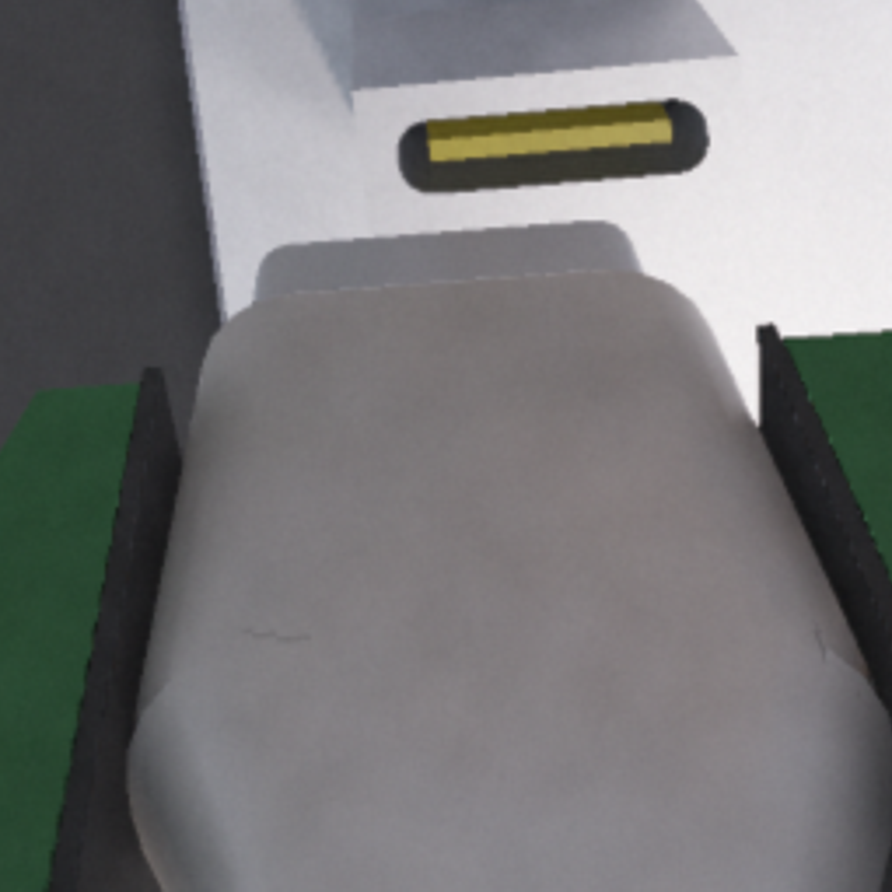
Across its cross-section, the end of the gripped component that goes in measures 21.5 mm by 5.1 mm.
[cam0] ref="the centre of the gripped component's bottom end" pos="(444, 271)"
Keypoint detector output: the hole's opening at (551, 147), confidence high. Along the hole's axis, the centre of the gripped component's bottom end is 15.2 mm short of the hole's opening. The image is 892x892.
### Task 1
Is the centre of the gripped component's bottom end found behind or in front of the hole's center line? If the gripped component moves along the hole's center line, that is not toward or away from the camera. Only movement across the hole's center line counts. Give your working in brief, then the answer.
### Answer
Leading end at (444, 271), hole at (551, 147)
Gap along the axis ≈ 15.2 mm
Pushed straight in, it lands at (426, 125)
Its miss has a component of 44.5 px toward the viewer
Scale that way ≈ 13.55 px/mm
Offset = 44.5 / 13.55 = 3.3 mm
Answer: in front
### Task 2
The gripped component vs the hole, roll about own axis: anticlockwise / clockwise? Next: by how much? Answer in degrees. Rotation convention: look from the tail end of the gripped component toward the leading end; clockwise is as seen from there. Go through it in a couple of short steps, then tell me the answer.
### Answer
Across its leading end, its midline runs from (258, 286) to (634, 256)
Matched to the hole, that would run from (258, 286) to (634, 256)
So it's rolled about 0°
Answer: 0°
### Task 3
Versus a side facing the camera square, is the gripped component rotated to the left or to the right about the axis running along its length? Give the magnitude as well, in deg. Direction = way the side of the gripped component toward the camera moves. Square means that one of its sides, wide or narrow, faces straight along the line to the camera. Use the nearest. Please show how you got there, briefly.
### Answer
Across its leading end, its midline runs from (258, 286) to (634, 256)
Square to the camera, that would run from (258, 286) to (634, 256)
So it's rolled about 0°
Answer: 0°
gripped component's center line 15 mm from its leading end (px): (473, 511)
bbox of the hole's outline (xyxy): [396, 98, 709, 194]
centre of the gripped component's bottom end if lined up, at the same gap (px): (601, 299)
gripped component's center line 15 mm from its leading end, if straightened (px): (473, 512)
